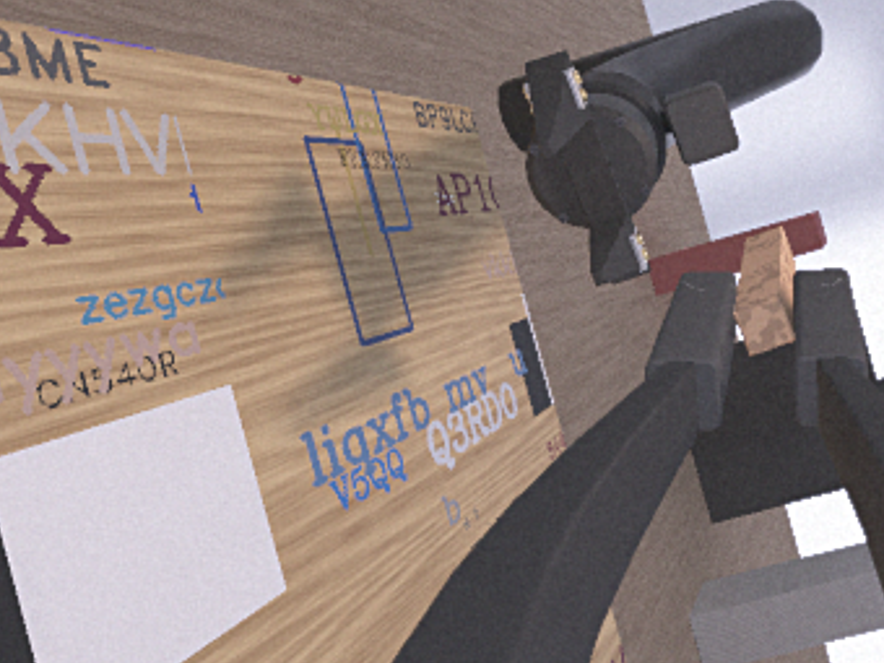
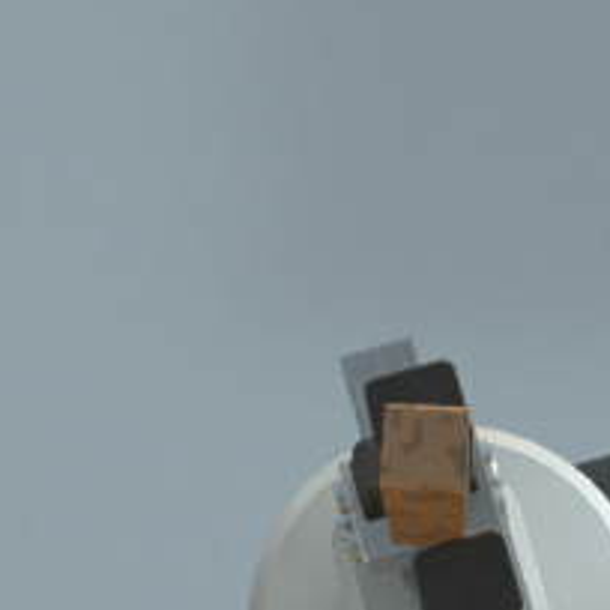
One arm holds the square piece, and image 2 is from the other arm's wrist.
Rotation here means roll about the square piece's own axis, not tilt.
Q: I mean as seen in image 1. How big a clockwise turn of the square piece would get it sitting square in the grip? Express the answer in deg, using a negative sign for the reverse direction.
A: 19
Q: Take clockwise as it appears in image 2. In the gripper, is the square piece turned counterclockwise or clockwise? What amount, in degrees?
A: Clockwise, 19 degrees
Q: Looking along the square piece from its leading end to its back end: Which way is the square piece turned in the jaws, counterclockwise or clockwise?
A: Clockwise
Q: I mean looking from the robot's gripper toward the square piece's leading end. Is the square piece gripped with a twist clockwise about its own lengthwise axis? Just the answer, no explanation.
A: No
